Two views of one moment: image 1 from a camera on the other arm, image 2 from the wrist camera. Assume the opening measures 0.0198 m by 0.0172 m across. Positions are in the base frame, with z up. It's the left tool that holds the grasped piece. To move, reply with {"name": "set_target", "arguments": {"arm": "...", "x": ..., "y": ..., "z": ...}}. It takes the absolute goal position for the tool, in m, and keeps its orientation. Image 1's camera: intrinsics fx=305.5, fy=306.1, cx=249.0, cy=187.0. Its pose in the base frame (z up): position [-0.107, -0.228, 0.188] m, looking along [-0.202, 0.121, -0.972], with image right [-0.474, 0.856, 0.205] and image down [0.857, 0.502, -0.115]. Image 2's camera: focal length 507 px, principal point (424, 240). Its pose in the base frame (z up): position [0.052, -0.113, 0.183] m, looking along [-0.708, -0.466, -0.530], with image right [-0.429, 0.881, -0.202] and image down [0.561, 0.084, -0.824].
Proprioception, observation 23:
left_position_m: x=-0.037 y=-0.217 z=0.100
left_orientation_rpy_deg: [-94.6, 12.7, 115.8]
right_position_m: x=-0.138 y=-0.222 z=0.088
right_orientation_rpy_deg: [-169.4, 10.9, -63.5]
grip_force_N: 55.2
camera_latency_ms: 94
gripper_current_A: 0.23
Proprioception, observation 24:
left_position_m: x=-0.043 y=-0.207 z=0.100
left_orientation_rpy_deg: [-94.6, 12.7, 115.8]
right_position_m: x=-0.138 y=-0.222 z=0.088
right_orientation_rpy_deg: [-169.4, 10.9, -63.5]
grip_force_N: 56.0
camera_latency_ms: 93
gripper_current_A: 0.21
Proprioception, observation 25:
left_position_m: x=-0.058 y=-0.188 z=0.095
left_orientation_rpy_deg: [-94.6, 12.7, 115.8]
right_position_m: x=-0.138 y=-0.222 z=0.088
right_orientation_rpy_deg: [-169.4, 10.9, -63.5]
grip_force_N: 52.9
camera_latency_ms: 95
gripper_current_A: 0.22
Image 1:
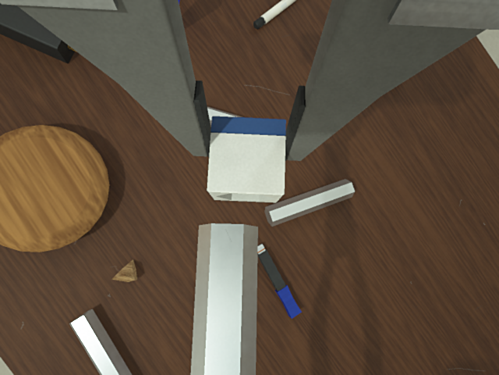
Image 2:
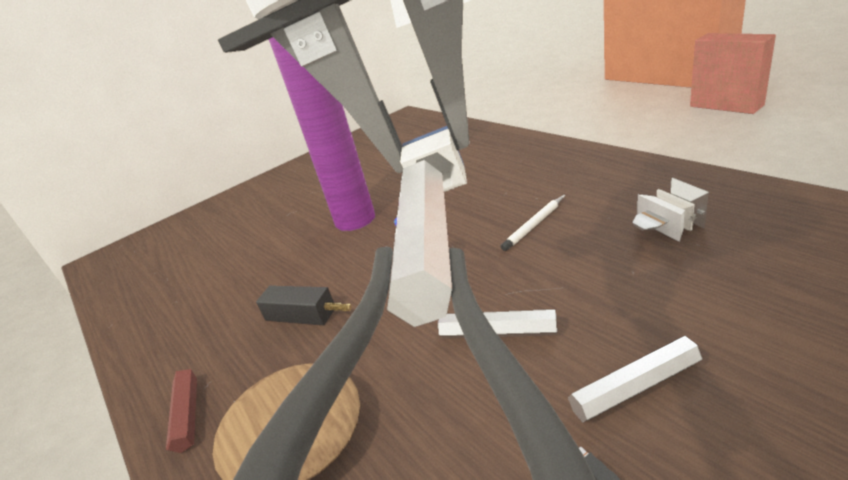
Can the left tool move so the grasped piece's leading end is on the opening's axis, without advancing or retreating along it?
{"name": "set_target", "arguments": {"arm": "left", "x": -0.060, "y": -0.183, "z": 0.094}}
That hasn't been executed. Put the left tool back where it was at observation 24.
{"name": "set_target", "arguments": {"arm": "left", "x": -0.043, "y": -0.207, "z": 0.100}}
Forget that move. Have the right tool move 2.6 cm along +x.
{"name": "set_target", "arguments": {"arm": "right", "x": -0.112, "y": -0.222, "z": 0.088}}
